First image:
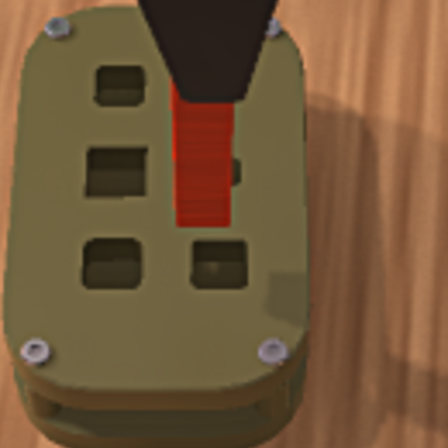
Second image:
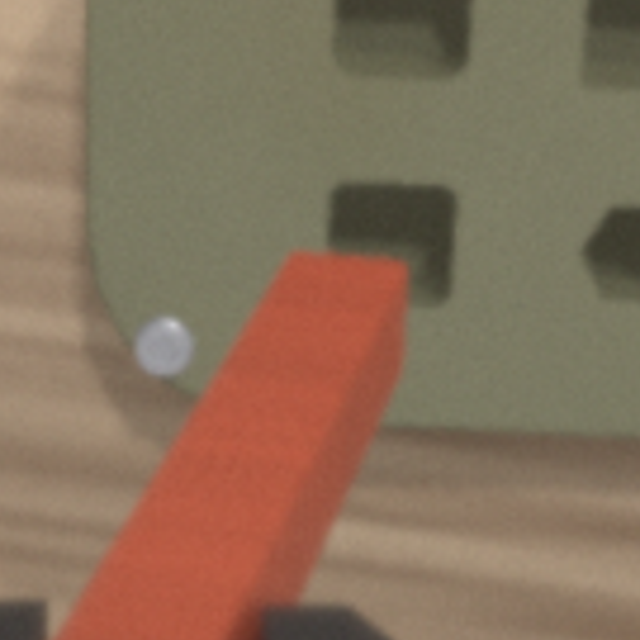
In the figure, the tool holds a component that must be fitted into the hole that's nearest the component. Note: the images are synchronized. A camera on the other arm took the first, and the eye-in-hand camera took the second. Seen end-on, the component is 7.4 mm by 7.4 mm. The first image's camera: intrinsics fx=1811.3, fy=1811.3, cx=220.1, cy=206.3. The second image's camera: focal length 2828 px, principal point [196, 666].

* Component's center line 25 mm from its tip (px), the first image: [203, 117]
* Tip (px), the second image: [344, 315]
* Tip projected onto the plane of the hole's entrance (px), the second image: [350, 214]
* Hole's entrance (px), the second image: [390, 245]
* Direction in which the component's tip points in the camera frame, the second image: [0.22, -0.44, 0.87]

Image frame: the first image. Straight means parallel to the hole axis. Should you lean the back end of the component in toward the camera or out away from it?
away
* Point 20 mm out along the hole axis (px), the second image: [389, 348]
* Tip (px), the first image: [203, 202]
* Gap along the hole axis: 20 mm
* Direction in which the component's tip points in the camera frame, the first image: [-0.01, 0.41, 0.91]
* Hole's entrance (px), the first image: [219, 263]

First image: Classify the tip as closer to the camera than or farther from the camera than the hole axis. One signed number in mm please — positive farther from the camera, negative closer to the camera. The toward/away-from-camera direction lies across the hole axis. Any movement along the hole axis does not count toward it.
-3
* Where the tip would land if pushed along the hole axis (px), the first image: [205, 280]
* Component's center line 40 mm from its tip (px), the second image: [194, 600]

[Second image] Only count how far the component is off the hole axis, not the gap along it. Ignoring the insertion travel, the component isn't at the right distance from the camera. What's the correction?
Move it farther from the camera.

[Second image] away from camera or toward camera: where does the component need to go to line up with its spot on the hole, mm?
away from camera, 2 mm
